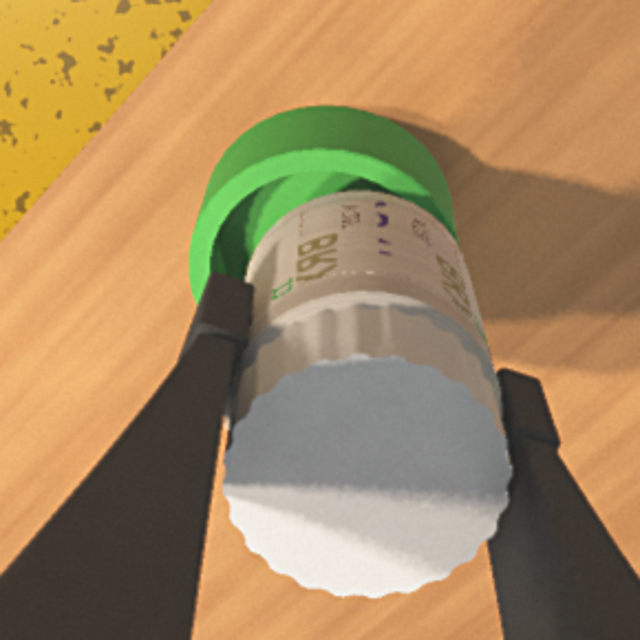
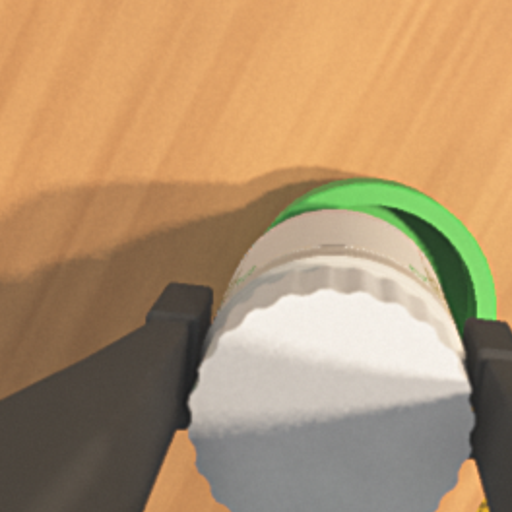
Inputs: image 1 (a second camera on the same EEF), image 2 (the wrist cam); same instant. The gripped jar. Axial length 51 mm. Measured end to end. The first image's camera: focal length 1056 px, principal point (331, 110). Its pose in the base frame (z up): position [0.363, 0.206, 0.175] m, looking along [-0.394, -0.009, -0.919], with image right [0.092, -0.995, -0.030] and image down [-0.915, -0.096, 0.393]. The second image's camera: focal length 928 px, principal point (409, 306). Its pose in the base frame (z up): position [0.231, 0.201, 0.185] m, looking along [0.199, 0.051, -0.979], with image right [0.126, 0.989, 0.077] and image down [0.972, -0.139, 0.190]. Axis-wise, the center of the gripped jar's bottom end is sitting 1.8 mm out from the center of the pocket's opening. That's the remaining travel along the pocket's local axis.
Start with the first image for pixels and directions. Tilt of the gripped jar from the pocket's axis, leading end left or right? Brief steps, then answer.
Leading end at (357, 289)
50 mm back along its center line: (366, 475)
If it were straight, that would be at (354, 504)
The difference has a component of 10.5 px right
At about 7.86 px/mm, that's 10.5 / 7.86 = 1.3 mm
Its tail end leans asin(1.3 / 50) = 1° that way, so its leading end points left
=> Left
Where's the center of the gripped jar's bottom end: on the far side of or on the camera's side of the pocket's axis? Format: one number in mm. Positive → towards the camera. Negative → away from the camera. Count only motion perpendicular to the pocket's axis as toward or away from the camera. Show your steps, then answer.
Leading end at (357, 289), pocket at (324, 274)
Gap along the axis ≈ 1.8 mm
Pushed straight in, it lands at (357, 284)
Its miss has a component of 8.8 px away from the camera
Scale that way ≈ 4.96 px/mm
Offset = 8.8 / 4.96 = 1.8 mm
=> -1.8
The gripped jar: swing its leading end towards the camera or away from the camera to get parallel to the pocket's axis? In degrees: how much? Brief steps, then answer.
Leading end at (357, 289)
50 mm back along its center line: (366, 475)
If it were straight, that would be at (354, 504)
The difference has a component of 27.4 px towards the camera
At about 6.11 px/mm, that's 27.4 / 6.11 = 4.5 mm
Its tail end leans asin(4.5 / 50) = 5° that way, so its leading end points away from the camera
=> Towards, 5 degrees
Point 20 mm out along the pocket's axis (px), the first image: (319, 343)
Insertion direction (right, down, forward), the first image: [0.03, -0.39, 0.92]
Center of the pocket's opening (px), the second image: (369, 313)
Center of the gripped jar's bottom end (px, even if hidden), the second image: (335, 312)
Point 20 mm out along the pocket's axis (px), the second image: (373, 337)
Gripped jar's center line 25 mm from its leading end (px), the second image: (334, 358)
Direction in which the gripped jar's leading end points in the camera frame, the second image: [-0.07, -0.28, 0.96]
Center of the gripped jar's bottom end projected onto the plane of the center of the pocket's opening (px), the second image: (335, 310)
